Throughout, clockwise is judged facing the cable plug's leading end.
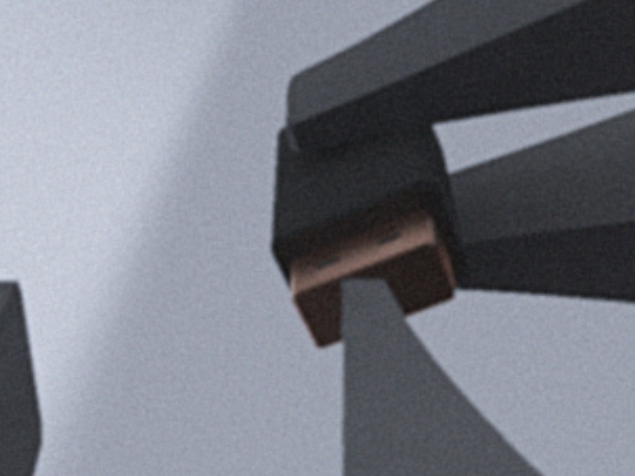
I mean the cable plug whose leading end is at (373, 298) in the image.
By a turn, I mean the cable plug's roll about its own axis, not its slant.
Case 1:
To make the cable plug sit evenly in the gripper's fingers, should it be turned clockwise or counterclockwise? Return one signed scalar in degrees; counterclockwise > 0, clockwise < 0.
-9
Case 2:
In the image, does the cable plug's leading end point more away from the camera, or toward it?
Toward
